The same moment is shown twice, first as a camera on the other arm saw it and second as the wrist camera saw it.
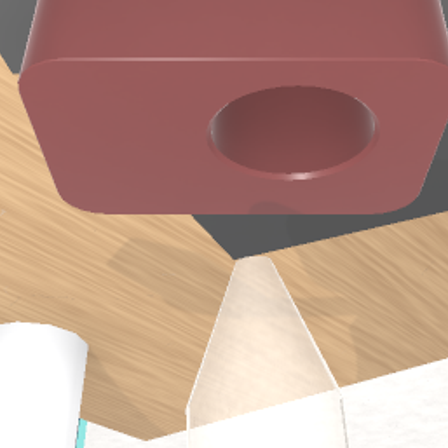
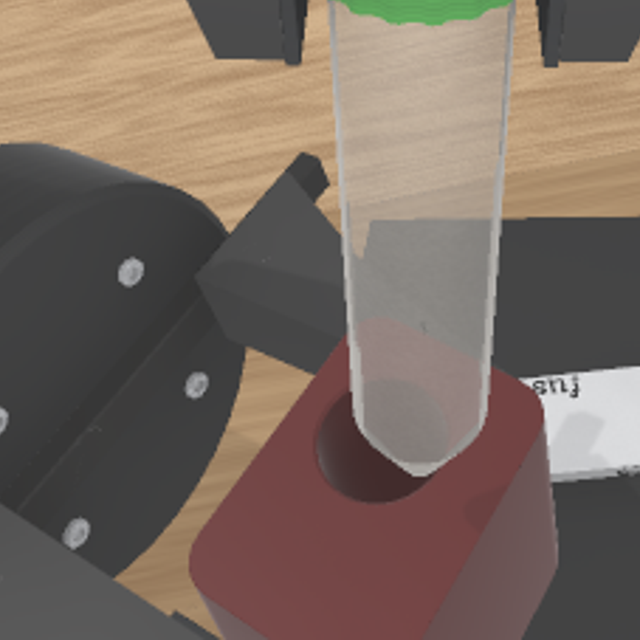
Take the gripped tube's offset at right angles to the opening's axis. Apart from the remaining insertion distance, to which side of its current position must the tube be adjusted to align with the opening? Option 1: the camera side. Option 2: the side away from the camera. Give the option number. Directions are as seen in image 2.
2
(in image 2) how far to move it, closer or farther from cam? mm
farther, 11 mm
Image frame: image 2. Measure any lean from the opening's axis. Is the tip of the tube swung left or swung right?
It's swung left.
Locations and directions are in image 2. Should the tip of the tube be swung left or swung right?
It should be swung right.
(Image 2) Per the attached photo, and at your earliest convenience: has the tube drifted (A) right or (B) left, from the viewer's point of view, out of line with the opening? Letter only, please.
A
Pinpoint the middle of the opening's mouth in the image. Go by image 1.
[292, 137]
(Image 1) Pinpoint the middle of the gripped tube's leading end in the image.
[253, 261]
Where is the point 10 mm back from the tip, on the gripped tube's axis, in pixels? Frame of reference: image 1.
[260, 351]
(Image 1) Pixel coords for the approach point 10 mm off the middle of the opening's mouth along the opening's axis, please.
[297, 216]
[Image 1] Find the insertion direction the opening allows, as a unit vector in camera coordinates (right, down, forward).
[0.00, -0.76, 0.65]
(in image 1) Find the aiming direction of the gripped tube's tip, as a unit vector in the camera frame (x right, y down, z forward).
[-0.07, -0.82, 0.57]
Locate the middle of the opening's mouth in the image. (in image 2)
[381, 436]
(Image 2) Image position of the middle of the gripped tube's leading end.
[419, 461]
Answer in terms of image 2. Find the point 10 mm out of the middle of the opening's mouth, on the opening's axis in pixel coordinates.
[371, 399]
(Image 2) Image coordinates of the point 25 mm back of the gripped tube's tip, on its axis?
[420, 354]
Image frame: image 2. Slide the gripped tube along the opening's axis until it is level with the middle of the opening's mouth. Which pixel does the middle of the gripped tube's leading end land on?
[428, 499]
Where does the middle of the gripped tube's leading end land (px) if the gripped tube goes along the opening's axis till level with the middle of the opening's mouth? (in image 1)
[252, 183]
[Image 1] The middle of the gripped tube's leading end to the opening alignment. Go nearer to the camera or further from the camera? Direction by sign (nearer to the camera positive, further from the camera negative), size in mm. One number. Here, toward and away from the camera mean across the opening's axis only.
11
